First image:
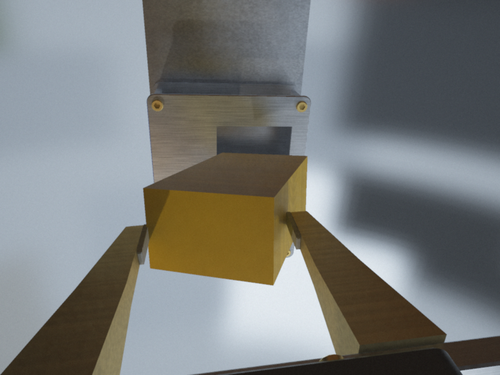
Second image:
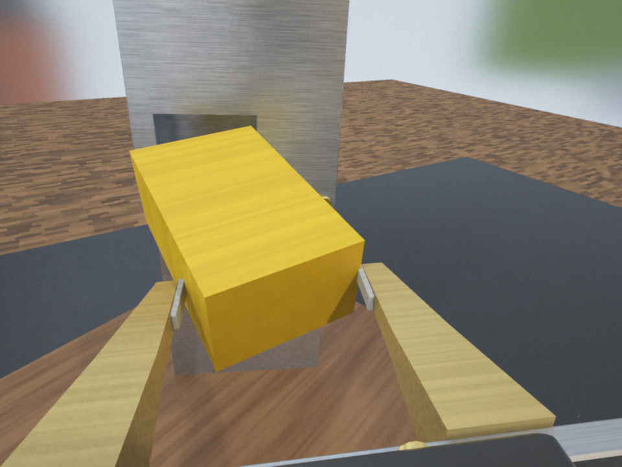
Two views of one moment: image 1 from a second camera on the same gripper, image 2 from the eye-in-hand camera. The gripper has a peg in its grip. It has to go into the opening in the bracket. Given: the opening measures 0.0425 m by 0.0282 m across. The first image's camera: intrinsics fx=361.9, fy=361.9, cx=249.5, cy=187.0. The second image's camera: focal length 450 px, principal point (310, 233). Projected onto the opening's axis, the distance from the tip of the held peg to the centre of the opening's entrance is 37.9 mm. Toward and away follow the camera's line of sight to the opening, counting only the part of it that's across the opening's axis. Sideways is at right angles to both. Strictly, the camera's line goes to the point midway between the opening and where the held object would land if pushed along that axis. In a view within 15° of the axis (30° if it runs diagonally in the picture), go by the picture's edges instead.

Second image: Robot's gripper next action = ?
Tilt the peg's tail end 26° left and 3° closer to the camera, pivoting on its leading end. Roll it 4° clockwise, as seen from its tail end. Move the peg 0.6 mm right and 1.8 mm farther from the camera. Then guide it straight in.
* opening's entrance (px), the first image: (253, 150)
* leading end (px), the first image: (263, 182)
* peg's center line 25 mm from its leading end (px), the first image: (248, 196)
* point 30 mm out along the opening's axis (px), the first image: (261, 171)
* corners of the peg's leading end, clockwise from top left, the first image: (222, 152), (307, 155), (305, 212), (223, 206)
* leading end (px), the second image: (198, 172)
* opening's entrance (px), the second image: (207, 147)
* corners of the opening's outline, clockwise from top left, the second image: (152, 113), (256, 115), (257, 178), (160, 178)
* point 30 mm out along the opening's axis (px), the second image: (200, 170)
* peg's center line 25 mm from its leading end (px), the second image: (224, 210)
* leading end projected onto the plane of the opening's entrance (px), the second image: (207, 143)
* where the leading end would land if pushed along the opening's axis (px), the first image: (253, 153)
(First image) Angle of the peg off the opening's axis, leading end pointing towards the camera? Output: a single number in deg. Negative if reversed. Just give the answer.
-19
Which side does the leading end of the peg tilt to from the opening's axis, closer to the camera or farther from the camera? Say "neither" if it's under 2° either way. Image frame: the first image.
farther
